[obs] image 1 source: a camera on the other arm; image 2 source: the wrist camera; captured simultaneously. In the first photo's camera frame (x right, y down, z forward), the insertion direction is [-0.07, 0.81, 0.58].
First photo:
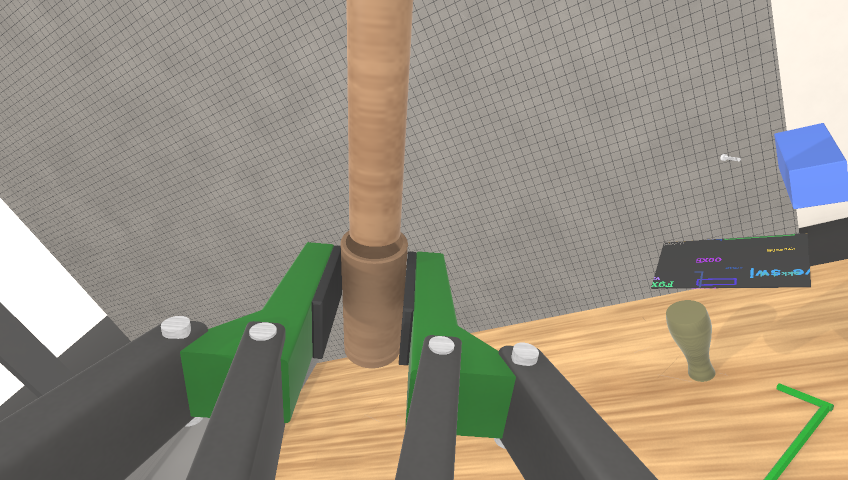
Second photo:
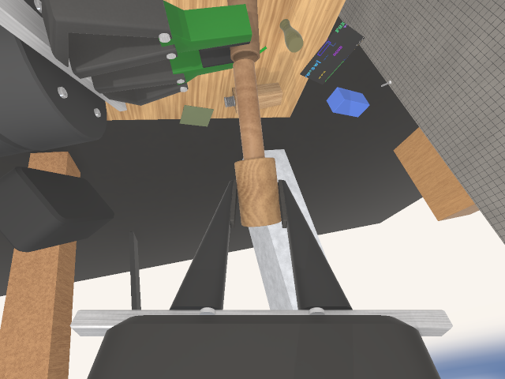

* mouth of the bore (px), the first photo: x=374, y=241
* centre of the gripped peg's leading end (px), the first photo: x=375, y=232
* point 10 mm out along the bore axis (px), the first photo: x=375, y=207
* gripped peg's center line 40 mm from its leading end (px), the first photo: x=378, y=60
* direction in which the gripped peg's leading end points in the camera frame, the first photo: [-0.07, 0.84, 0.54]
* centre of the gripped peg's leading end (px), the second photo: x=243, y=64
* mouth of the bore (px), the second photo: x=245, y=57
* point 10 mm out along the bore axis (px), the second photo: x=246, y=75
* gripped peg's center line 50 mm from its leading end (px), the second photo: x=253, y=152
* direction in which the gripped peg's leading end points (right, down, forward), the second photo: [-0.11, -0.99, -0.02]
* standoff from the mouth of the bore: 0.0036 m
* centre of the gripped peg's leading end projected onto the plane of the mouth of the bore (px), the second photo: x=243, y=57
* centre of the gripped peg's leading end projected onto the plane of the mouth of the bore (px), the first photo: x=374, y=244
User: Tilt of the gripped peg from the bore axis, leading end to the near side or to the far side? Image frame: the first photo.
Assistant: near side
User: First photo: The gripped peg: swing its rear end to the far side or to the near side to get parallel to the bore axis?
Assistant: near side
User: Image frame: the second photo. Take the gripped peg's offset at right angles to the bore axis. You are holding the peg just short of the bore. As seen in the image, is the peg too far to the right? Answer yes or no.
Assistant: No
